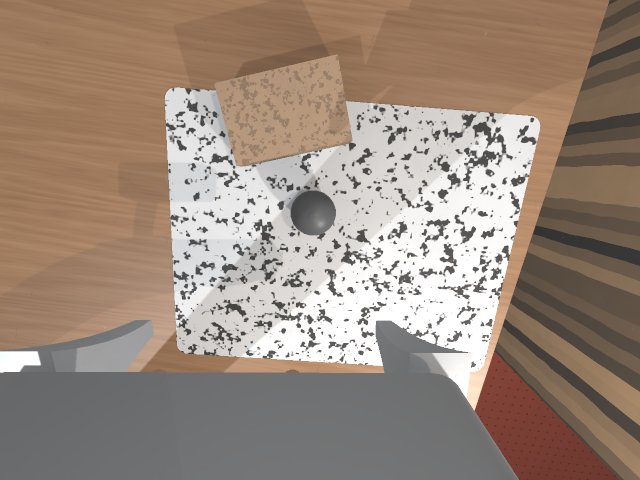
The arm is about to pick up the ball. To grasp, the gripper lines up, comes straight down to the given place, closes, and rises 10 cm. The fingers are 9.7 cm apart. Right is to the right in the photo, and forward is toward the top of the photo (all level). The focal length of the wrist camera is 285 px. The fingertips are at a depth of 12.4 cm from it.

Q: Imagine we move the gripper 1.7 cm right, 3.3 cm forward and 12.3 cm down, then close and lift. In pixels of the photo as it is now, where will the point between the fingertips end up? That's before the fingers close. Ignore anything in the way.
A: (311, 212)

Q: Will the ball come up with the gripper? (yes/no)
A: yes

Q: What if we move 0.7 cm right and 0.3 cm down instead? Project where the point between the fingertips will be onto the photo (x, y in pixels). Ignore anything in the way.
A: (281, 324)

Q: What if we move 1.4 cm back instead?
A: (265, 355)

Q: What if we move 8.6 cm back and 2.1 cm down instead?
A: (278, 441)

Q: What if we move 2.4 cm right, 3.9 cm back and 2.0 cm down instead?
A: (318, 373)
